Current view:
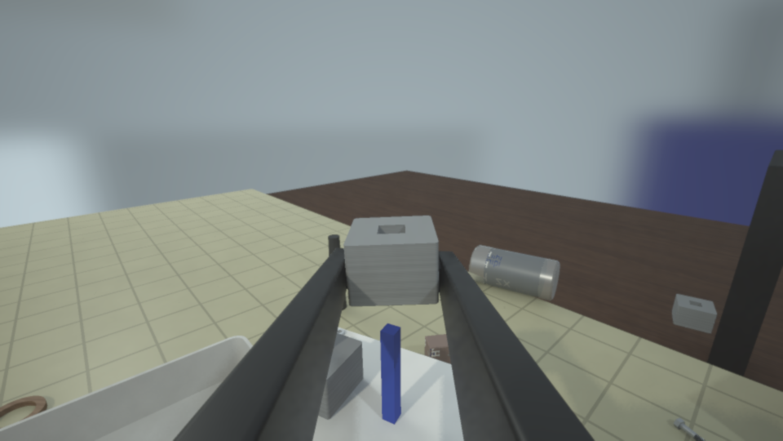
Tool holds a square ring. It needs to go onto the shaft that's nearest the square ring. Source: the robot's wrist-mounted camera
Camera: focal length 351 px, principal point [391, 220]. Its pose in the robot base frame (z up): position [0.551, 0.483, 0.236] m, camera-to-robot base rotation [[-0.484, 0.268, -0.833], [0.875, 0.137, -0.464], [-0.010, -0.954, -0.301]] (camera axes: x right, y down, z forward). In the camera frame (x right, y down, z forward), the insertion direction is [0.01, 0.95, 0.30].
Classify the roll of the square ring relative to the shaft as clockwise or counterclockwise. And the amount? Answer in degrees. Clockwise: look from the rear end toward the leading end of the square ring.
27° counterclockwise
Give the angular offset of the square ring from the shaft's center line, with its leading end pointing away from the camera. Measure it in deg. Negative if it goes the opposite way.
0
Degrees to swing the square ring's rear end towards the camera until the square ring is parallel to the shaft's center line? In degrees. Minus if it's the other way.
0
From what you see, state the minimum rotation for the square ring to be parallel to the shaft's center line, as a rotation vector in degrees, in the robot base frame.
[-2, -1, 0]
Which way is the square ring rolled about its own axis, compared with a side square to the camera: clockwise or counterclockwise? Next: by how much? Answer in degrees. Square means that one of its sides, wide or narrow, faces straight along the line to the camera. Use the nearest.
2° clockwise
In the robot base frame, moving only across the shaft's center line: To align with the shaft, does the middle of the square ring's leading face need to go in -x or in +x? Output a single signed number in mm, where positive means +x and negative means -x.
-5.5
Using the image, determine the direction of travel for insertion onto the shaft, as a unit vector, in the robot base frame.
[0.00, 0.00, -1.00]
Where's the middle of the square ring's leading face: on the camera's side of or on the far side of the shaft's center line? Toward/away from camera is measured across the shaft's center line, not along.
Camera's side
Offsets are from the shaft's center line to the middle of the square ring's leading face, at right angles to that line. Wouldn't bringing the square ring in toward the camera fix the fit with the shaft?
No
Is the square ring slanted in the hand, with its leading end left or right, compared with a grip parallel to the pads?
Right
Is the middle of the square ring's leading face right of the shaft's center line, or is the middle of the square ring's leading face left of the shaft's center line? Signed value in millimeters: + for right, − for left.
1.5
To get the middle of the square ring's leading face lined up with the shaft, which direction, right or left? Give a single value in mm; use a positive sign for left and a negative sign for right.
1.5
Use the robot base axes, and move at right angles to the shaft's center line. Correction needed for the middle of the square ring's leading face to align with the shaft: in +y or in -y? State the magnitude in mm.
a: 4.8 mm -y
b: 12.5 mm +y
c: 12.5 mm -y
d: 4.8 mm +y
a
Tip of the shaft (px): [390, 329]
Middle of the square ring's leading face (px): [394, 284]
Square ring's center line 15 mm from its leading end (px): [392, 245]
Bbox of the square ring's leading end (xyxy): [348, 266, 439, 307]
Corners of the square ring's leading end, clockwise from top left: [358, 268], [431, 266], [439, 304], [348, 307]
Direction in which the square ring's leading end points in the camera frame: [0.05, 0.95, 0.29]
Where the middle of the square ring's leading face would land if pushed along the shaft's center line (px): [394, 340]
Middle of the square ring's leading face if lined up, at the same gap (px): [389, 275]
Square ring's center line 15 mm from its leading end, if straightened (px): [393, 245]
